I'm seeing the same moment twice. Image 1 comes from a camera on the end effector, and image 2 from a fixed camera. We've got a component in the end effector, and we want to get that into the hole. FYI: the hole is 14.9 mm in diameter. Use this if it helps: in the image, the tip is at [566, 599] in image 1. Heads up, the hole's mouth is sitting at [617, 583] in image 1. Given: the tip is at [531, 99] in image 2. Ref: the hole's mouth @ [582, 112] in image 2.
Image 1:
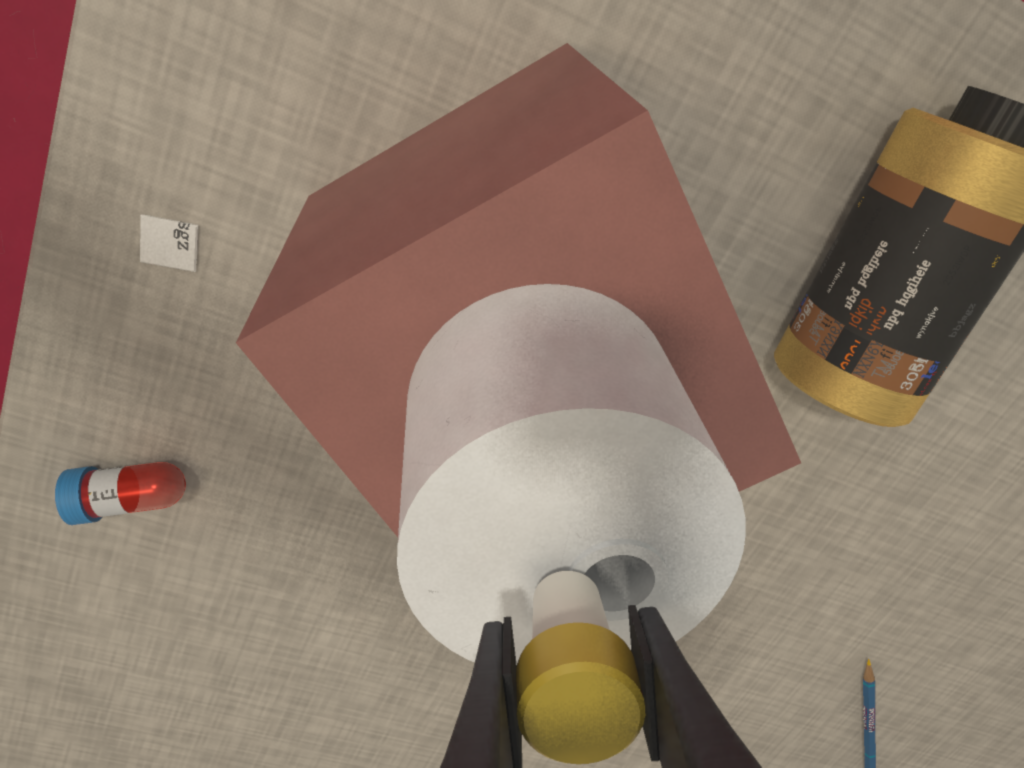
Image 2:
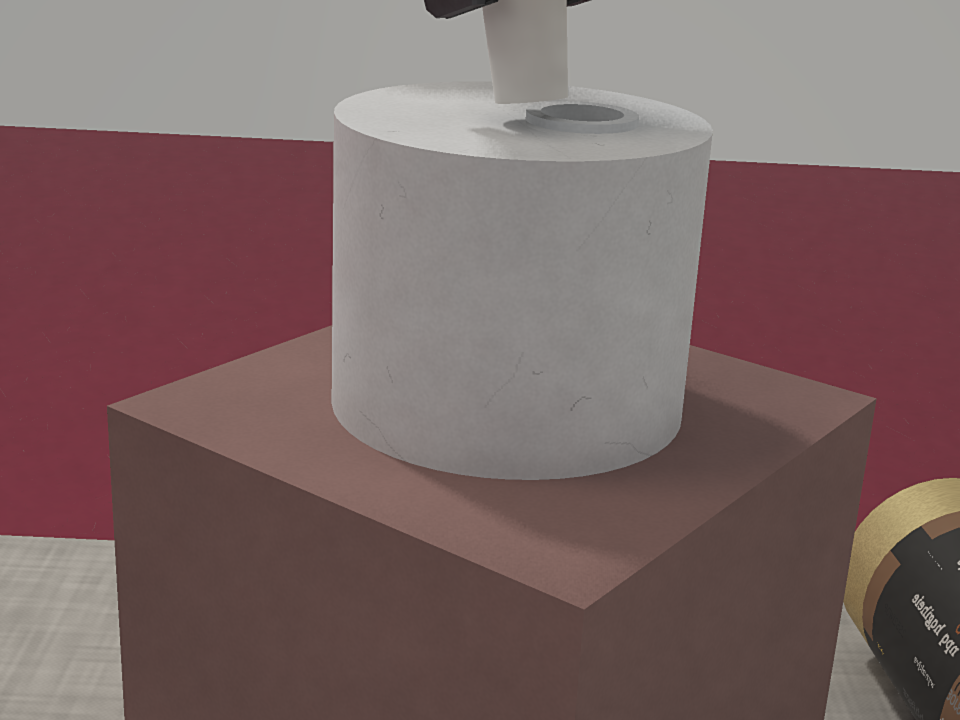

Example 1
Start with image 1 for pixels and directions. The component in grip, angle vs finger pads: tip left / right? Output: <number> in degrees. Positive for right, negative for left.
0

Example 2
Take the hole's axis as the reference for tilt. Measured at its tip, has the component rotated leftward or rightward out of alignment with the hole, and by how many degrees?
Rightward, 2°

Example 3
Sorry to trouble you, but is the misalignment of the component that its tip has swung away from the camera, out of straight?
Yes

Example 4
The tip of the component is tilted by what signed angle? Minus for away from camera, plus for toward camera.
-10°

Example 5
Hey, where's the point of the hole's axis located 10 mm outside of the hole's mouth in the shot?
[628, 622]

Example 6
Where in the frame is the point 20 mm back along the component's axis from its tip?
[575, 669]

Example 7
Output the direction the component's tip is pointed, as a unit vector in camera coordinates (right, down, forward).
[-0.01, -0.34, 0.94]

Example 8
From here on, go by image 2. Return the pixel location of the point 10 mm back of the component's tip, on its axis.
[527, 41]

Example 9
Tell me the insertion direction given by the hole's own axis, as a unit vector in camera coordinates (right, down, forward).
[-0.05, 0.93, 0.37]

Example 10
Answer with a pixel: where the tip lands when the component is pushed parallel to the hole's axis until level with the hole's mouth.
[530, 115]

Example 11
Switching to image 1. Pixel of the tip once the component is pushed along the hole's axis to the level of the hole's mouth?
[564, 589]

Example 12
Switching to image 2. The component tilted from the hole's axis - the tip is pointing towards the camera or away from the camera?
Towards

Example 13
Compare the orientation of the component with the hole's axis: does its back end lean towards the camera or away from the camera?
Away
